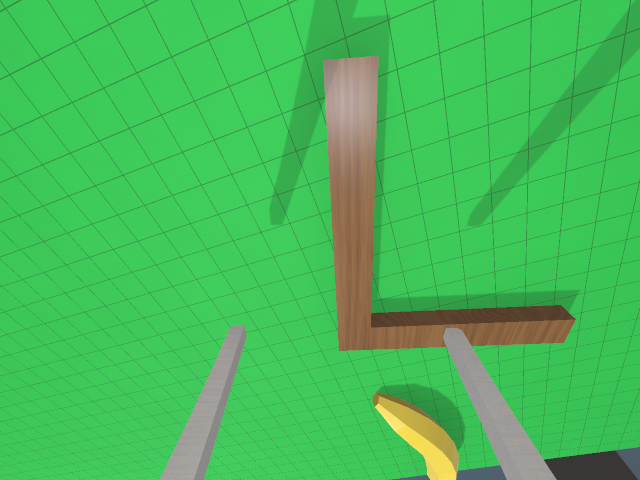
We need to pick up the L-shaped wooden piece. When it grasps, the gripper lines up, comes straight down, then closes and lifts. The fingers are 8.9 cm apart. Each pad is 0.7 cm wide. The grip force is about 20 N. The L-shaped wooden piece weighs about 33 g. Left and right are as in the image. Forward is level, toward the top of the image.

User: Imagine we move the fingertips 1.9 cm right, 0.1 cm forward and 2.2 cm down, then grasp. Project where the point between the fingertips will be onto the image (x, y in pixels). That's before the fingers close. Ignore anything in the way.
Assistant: (378, 297)

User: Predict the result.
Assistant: The fingers miss it, and close on air.

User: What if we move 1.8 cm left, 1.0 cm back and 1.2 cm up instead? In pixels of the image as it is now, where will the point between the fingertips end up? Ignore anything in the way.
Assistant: (303, 370)

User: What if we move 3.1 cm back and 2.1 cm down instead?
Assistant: (339, 340)

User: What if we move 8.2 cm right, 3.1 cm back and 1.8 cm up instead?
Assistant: (528, 415)

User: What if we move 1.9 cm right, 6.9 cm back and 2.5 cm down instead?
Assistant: (367, 376)
